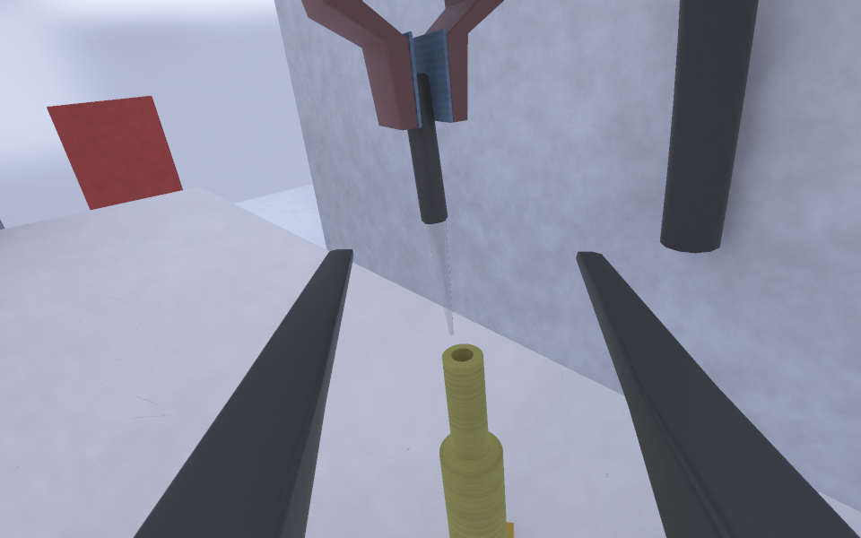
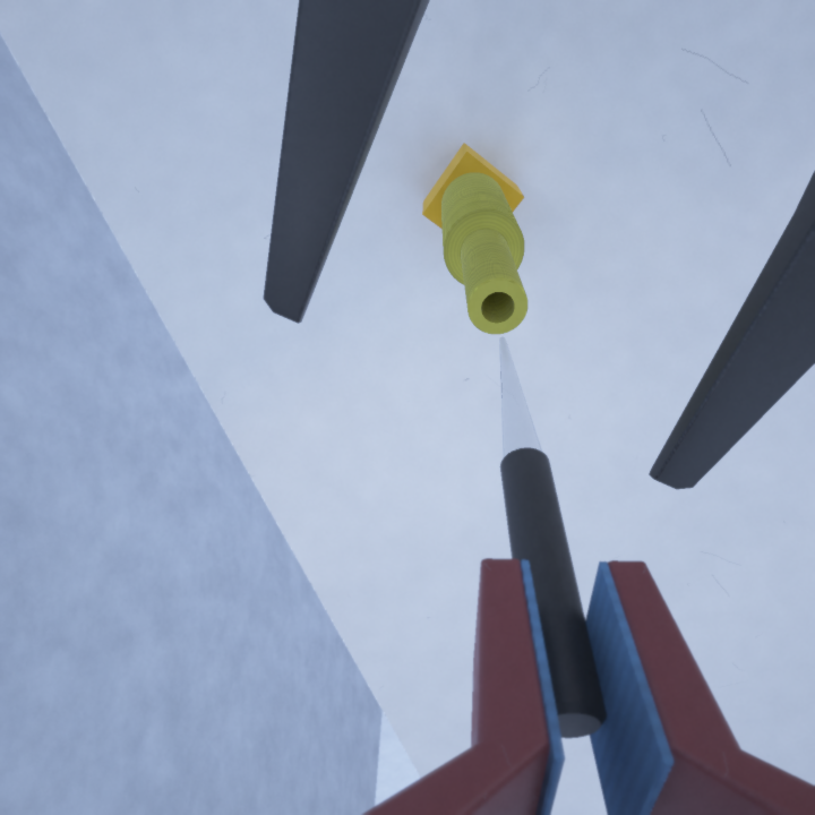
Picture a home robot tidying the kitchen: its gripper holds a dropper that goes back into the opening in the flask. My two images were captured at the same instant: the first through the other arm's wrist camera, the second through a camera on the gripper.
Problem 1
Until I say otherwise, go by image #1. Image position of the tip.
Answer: (451, 334)
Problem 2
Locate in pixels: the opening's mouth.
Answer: (462, 354)
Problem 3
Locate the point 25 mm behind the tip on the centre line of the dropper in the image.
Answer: (442, 272)
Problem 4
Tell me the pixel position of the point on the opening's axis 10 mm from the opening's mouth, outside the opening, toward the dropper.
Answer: (460, 331)
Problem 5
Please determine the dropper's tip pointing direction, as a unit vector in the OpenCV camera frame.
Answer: [0.15, 0.94, 0.31]
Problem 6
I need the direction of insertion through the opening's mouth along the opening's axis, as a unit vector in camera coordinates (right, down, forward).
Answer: [0.10, 0.91, 0.40]
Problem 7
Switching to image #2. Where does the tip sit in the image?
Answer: (502, 339)
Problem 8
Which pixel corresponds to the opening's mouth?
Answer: (497, 307)
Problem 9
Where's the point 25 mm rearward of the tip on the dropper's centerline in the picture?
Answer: (513, 400)
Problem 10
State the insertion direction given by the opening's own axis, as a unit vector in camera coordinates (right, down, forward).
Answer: [0.04, -0.54, 0.84]
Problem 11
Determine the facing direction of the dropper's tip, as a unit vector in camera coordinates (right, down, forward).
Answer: [0.04, -0.63, 0.78]
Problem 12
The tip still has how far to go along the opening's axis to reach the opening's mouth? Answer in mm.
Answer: 6.1 mm
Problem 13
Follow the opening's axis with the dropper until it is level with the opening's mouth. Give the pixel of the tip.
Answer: (500, 329)
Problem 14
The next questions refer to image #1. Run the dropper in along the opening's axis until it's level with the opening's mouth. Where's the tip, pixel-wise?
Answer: (453, 347)
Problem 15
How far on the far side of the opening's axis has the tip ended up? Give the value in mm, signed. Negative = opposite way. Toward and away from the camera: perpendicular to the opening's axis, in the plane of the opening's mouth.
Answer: 5.1
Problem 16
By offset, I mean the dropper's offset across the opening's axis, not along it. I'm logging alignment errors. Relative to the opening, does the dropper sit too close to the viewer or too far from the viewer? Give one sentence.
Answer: It sits too far from the viewer.
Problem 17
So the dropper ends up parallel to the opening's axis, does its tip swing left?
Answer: yes
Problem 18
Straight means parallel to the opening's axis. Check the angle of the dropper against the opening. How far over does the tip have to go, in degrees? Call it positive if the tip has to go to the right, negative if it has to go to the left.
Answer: -3°
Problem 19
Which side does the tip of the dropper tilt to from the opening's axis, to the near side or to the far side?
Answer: near side
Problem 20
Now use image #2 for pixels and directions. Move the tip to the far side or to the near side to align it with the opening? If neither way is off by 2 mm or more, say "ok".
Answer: near side
